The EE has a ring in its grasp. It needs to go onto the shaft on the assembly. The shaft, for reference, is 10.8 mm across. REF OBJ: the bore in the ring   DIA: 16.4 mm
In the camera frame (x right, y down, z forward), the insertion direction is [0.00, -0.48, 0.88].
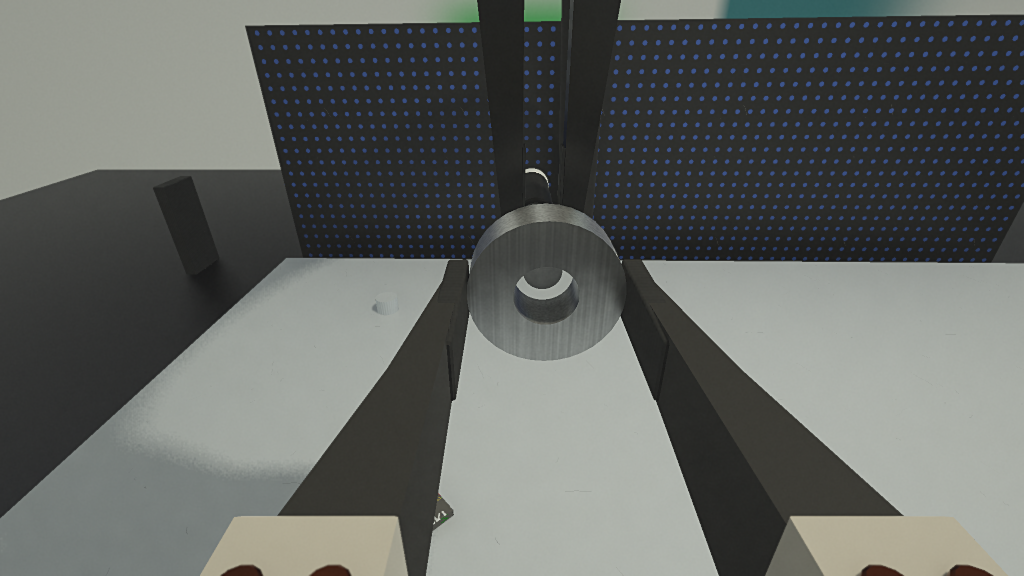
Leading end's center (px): (543, 273)
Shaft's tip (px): (542, 271)
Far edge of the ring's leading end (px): (551, 332)
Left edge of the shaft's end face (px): (523, 274)
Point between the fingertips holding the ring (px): (544, 283)
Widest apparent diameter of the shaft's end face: 39 px
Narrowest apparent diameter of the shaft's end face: 35 px
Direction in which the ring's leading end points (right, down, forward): [0.00, -0.48, 0.88]
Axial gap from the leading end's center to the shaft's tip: 2.1 mm
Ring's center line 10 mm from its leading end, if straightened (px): (545, 291)
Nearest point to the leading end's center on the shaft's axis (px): (543, 275)
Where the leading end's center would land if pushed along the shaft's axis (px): (542, 269)
